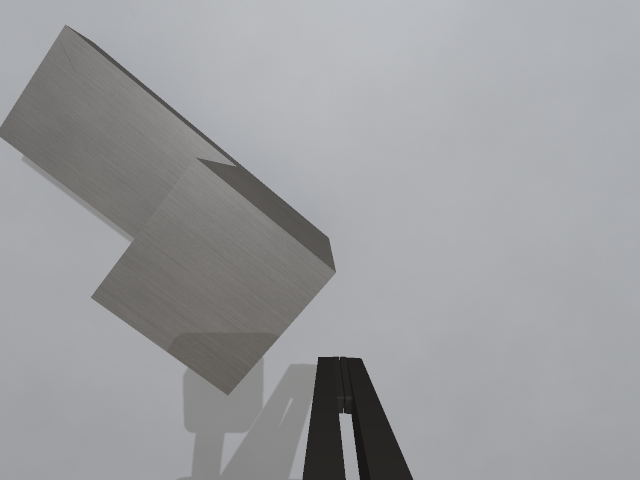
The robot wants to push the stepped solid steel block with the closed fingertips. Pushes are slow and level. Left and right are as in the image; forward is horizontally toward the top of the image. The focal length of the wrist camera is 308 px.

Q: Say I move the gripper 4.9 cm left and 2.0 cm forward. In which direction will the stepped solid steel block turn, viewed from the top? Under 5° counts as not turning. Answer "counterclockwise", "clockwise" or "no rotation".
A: clockwise

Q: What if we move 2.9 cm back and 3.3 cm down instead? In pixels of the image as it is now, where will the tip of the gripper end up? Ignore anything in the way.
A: (333, 378)

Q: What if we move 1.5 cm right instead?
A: (380, 362)

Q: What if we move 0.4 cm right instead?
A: (349, 363)

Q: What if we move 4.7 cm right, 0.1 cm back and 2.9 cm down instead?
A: (437, 328)
